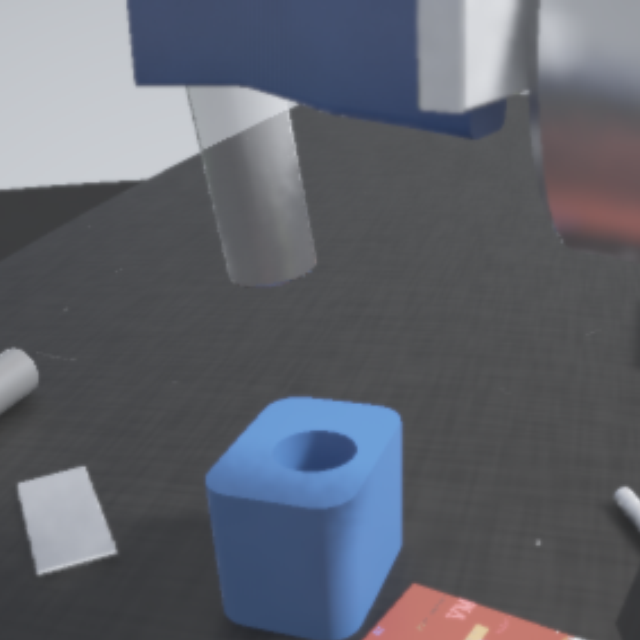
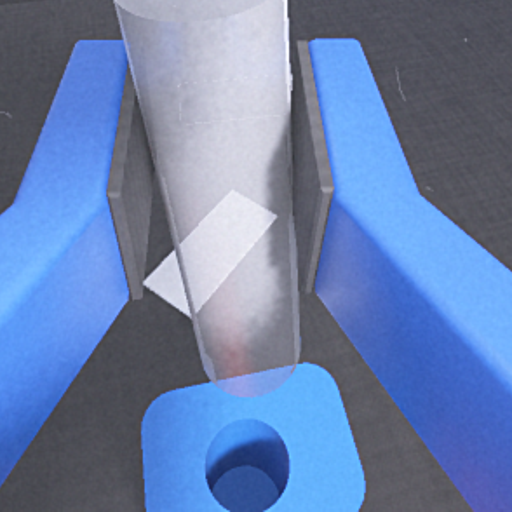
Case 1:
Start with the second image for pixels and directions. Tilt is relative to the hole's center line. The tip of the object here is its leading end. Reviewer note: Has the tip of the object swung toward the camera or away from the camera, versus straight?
The tip has swung 3° toward the camera.

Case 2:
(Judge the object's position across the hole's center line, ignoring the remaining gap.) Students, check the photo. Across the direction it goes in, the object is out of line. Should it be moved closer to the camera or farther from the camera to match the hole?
Closer

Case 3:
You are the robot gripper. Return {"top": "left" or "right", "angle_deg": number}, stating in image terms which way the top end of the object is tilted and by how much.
{"top": "left", "angle_deg": 6}

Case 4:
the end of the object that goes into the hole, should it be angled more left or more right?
left

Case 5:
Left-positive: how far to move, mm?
-0.9 mm

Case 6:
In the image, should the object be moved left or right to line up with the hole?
Right

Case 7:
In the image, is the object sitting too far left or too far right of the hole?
Left
